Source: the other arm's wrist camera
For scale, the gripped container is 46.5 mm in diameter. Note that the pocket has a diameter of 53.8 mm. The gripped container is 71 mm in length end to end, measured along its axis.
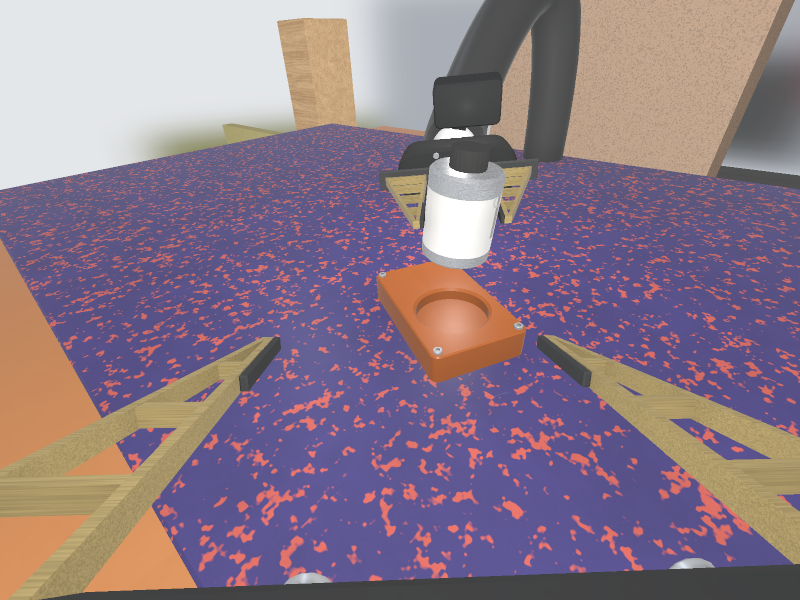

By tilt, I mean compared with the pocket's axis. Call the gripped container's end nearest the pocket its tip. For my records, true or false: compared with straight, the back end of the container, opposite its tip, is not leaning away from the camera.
True
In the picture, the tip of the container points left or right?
left
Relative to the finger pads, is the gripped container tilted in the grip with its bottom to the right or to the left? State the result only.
Left
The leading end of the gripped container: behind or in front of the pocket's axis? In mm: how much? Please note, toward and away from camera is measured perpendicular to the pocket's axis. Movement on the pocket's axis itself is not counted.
Behind, 12.3 mm
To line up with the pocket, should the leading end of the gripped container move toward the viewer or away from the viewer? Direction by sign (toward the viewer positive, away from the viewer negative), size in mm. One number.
12.3
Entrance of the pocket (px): (452, 308)
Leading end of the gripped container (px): (454, 253)
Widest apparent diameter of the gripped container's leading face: 60 px
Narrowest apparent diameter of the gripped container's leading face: 30 px
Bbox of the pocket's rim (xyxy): [415, 288, 489, 331]
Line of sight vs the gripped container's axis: 61°
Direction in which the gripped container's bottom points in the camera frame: [-0.06, 0.79, 0.62]
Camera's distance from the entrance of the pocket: 27.7 cm
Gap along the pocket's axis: 39.2 mm
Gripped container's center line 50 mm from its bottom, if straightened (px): (458, 181)
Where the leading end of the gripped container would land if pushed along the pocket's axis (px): (451, 299)
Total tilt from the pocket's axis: 6°
